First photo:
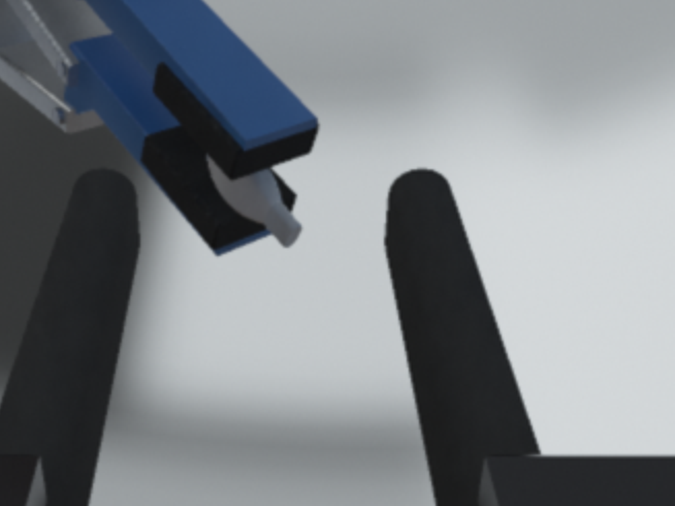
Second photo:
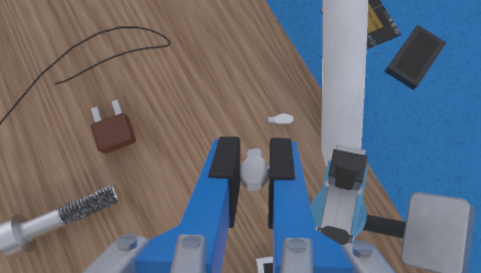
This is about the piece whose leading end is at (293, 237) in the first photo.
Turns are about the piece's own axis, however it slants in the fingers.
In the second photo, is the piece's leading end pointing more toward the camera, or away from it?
away

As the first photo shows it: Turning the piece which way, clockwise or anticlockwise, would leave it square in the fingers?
anticlockwise

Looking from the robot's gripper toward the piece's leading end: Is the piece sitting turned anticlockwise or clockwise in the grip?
anticlockwise

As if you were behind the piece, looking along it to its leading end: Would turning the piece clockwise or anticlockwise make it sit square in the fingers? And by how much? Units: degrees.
clockwise, 11.1°
